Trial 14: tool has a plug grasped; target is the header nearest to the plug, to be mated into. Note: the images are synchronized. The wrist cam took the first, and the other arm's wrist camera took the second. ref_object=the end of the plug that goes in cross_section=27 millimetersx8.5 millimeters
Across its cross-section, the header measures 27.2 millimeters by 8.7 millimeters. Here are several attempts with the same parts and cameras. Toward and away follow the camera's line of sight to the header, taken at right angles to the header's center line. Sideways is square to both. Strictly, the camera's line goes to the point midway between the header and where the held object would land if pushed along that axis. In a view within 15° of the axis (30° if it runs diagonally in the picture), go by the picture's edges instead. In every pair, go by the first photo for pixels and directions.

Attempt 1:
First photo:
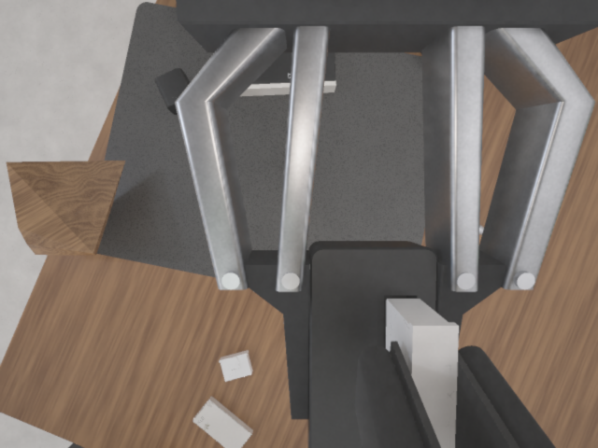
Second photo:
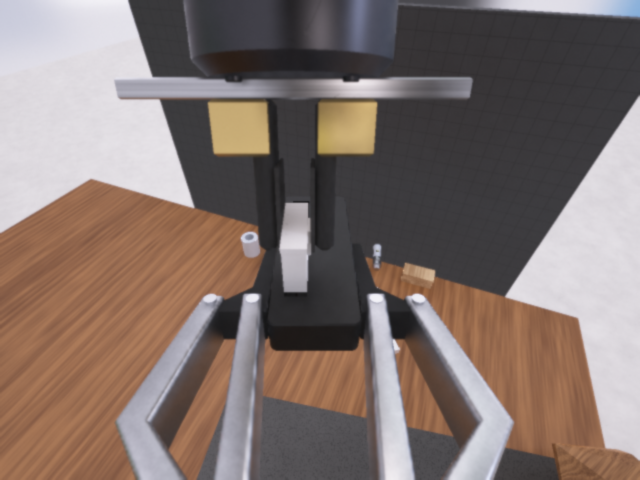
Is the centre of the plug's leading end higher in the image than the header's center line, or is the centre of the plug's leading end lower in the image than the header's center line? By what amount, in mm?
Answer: 0.0 mm
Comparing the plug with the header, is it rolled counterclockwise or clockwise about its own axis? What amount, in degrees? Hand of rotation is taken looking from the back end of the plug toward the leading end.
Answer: 0.0°
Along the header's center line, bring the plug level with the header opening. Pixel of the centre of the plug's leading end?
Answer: (399, 345)

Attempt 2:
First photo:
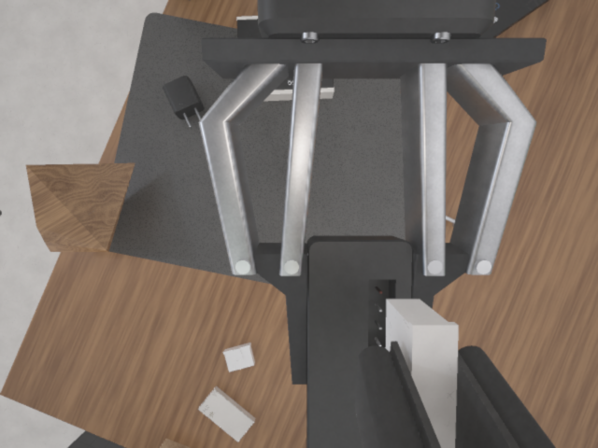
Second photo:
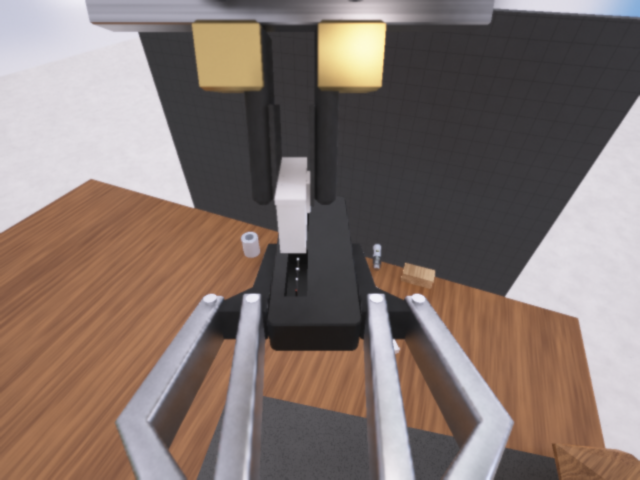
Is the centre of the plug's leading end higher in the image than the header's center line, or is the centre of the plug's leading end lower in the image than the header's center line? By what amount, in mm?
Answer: 0.0 mm
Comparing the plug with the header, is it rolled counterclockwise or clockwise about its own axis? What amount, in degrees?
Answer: 0.0°
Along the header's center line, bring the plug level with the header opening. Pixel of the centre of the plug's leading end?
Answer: (381, 321)

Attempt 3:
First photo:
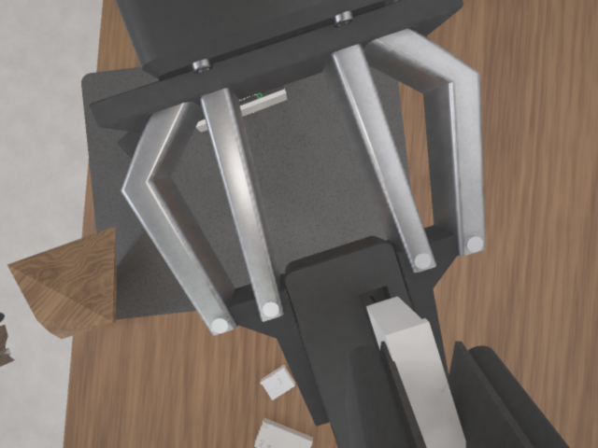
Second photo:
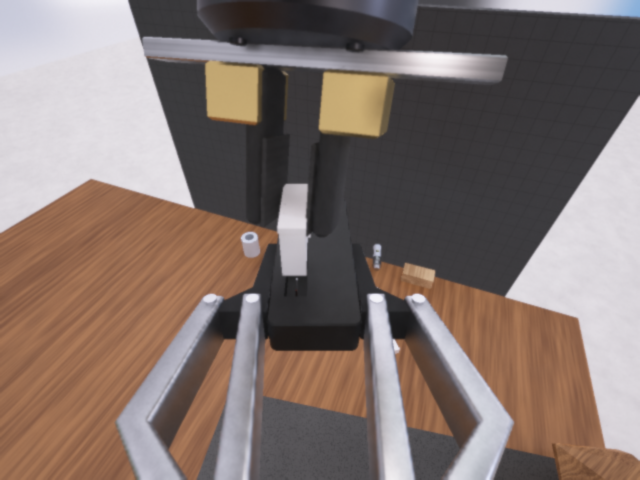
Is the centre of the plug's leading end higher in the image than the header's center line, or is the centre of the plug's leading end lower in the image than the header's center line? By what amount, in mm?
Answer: 0.0 mm
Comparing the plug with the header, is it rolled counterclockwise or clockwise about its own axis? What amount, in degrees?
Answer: 0.0°
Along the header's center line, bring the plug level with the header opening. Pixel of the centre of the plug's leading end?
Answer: (386, 333)

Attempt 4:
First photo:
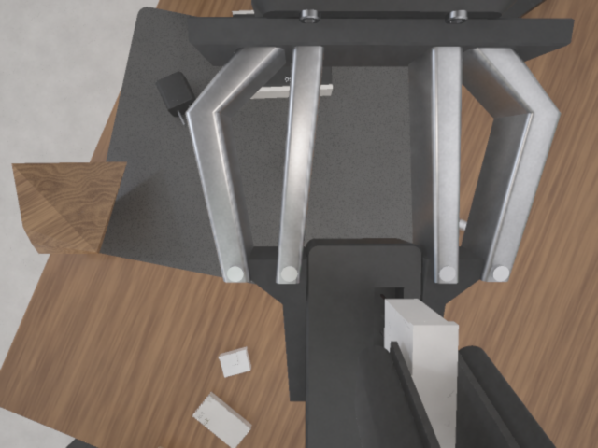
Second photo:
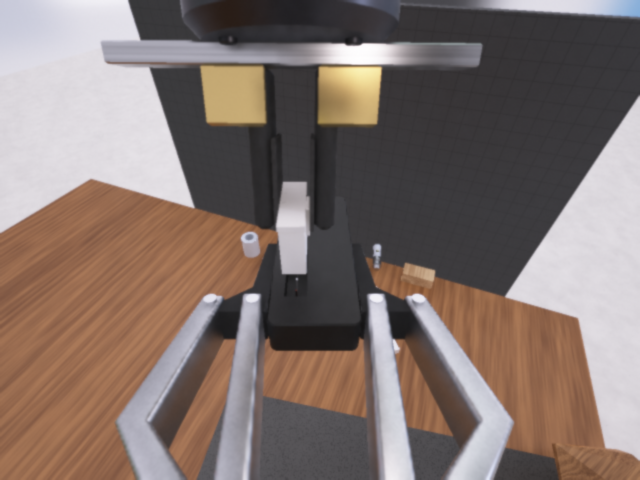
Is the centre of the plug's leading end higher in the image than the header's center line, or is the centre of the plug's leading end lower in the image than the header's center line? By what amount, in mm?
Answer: 0.0 mm
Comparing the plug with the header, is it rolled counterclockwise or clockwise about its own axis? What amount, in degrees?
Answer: 0.0°
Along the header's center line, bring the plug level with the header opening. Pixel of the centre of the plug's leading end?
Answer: (388, 332)

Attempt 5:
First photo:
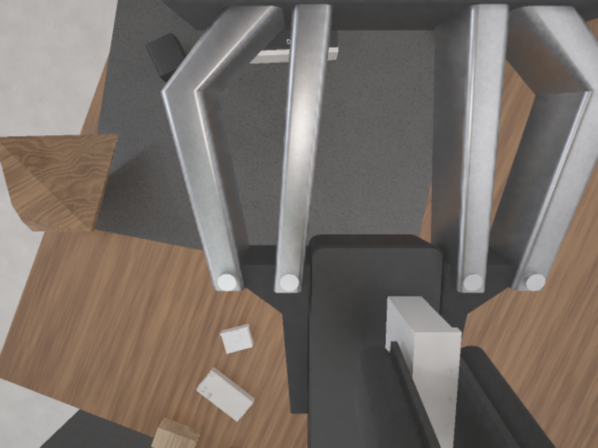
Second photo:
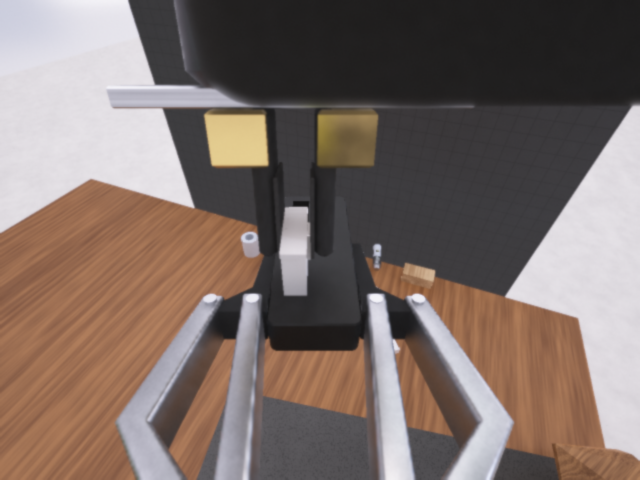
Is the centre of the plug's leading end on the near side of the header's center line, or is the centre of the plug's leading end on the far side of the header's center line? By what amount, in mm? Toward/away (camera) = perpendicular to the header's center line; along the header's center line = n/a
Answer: 0.0 mm
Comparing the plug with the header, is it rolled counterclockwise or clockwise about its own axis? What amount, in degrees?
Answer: 0.0°
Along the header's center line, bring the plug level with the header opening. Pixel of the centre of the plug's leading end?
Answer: (401, 344)

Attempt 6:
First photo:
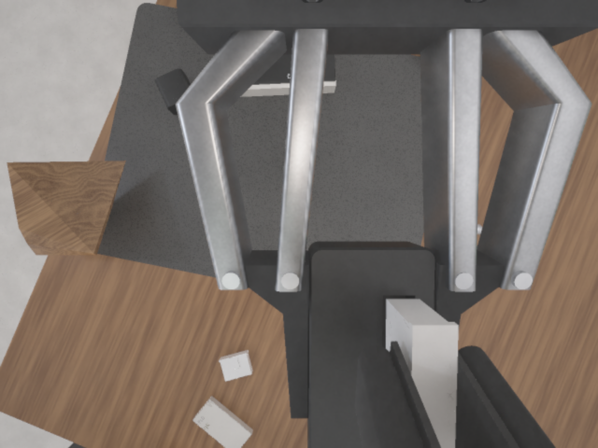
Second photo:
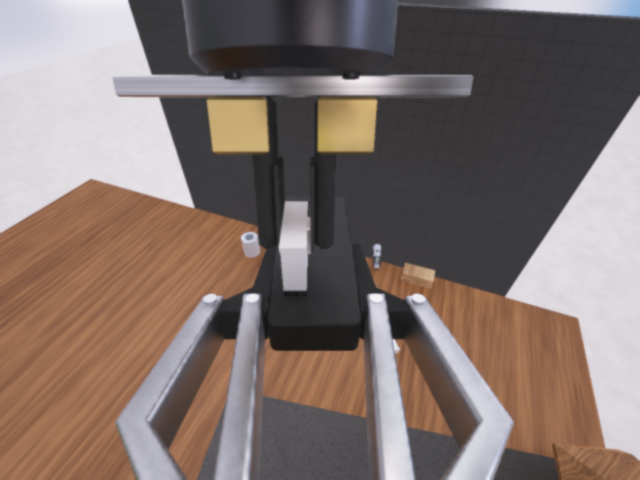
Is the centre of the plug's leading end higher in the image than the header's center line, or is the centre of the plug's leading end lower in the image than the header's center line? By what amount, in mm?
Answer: higher, 0.1 mm
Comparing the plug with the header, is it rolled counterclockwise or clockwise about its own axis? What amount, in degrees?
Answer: 0.0°
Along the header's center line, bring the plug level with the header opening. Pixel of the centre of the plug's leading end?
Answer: (398, 344)
